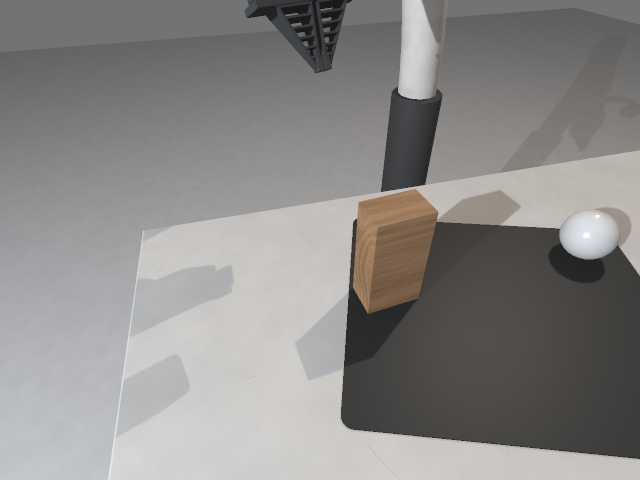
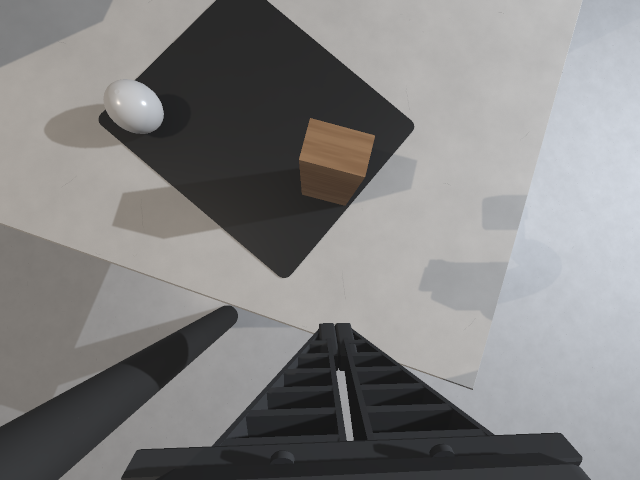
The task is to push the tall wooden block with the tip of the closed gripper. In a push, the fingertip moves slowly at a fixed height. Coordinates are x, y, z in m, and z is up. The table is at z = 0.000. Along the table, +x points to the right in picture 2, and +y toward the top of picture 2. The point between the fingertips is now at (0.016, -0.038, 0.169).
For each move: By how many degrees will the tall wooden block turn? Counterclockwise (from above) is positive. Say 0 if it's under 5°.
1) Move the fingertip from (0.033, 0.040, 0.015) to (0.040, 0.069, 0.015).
24
